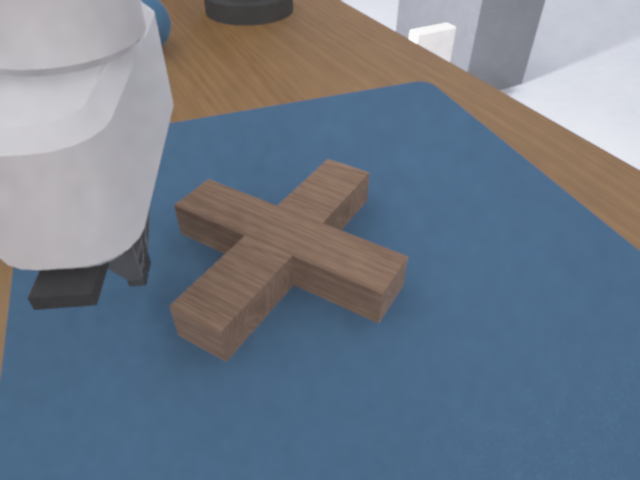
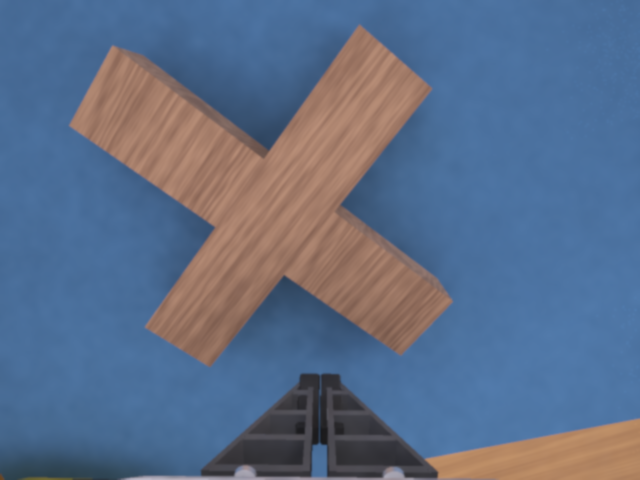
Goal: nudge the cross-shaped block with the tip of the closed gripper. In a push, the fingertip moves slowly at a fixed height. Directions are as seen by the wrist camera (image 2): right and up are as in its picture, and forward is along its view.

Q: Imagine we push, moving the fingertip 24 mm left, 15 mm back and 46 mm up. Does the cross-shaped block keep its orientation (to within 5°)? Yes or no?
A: No

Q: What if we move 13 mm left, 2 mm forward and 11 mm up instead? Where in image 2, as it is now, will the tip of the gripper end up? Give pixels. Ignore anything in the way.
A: [286, 349]
